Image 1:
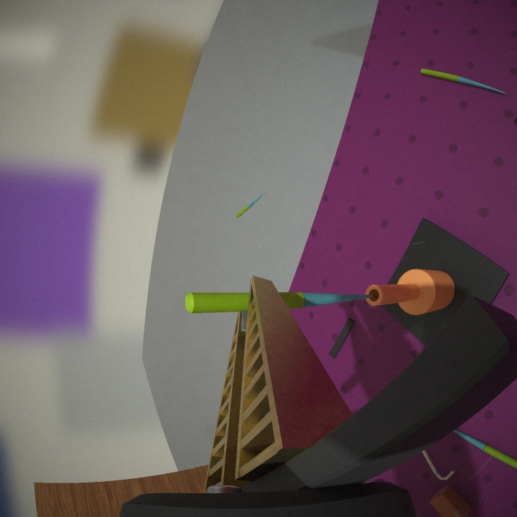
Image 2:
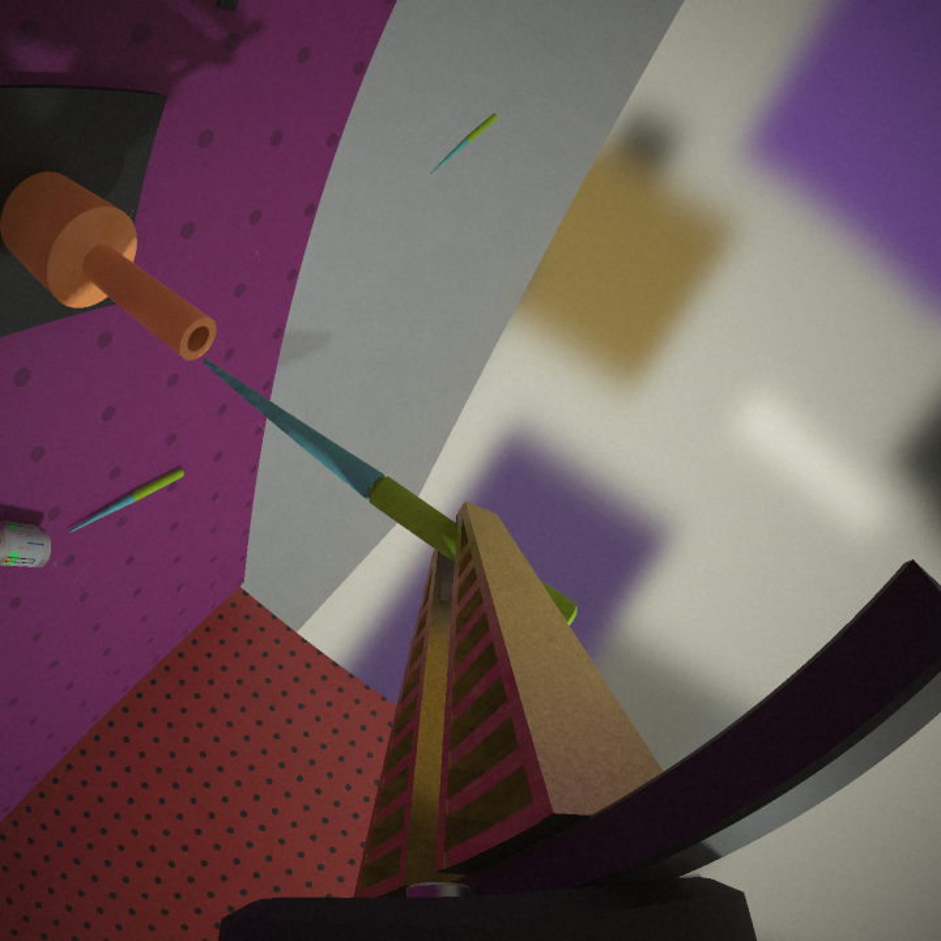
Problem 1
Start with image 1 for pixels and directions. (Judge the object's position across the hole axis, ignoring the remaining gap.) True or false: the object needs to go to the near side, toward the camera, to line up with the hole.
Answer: False
